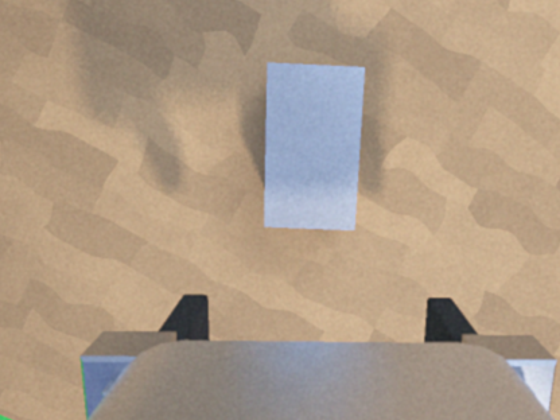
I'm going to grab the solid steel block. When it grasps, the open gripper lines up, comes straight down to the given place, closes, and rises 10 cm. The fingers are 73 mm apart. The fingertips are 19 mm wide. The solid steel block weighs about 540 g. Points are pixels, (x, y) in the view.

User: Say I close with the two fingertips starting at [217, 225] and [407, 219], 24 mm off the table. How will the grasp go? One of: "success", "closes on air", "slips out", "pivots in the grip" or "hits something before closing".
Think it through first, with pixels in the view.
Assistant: Way in: clear.
The fingers overlap it by 14 mm from their tips.
Width at the pads: 32 mm
Once gripped, the pads press on it head-on.
Weight: about 540 g
Center of mass: [312, 146], 25 mm horizontally from the middle of where it's gripped
The pads can hold that.
Answer: success
